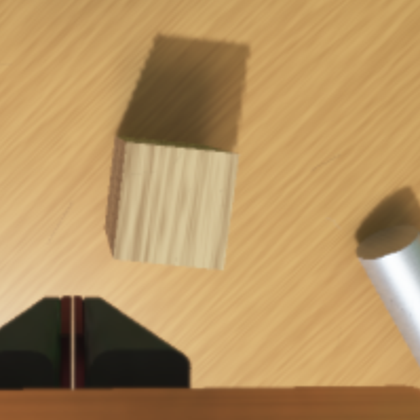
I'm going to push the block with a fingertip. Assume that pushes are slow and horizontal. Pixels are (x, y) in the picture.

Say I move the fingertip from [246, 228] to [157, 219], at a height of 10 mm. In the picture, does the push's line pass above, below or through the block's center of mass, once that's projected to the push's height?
Below it

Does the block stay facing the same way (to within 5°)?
No.
